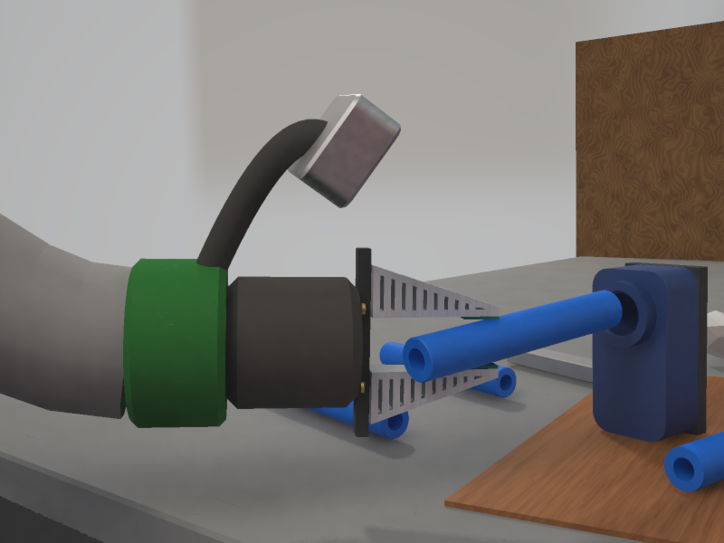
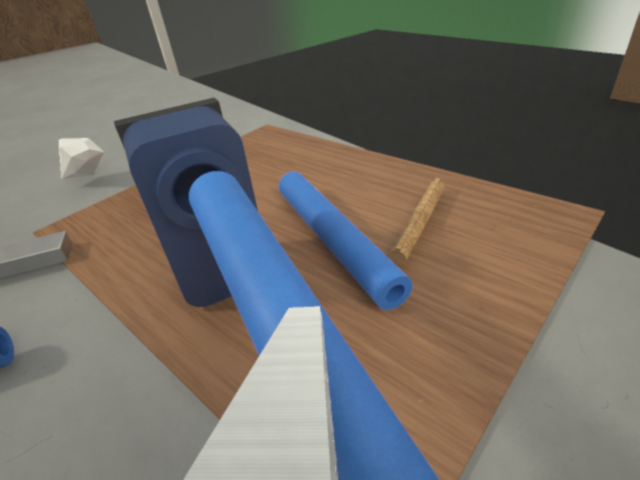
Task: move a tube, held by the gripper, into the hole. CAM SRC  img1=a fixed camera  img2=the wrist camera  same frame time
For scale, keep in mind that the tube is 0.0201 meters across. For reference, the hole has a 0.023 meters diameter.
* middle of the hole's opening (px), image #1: [618, 314]
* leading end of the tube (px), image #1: [606, 309]
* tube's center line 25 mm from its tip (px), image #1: [574, 317]
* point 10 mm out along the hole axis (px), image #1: [606, 316]
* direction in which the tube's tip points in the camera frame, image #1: [0.79, -0.14, 0.59]
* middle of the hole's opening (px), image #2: [202, 192]
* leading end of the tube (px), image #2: [215, 194]
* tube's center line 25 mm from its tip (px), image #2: [234, 229]
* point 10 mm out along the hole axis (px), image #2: [208, 202]
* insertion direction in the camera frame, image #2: [-0.45, -0.50, 0.74]
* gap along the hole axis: 14.4 mm
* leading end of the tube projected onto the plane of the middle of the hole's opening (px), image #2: [206, 180]
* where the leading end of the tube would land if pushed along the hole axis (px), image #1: [623, 306]

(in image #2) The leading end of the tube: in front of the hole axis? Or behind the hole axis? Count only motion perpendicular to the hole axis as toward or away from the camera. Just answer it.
in front

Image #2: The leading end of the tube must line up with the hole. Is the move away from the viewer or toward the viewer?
away

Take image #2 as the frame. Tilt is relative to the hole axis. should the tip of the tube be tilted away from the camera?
yes

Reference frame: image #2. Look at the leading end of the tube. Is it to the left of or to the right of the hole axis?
right

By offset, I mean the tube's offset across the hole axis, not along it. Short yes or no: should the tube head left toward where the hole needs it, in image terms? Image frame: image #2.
Yes

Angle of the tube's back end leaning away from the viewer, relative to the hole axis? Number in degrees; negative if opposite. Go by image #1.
1

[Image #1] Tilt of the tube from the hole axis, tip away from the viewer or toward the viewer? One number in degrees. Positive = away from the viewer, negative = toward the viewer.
-1
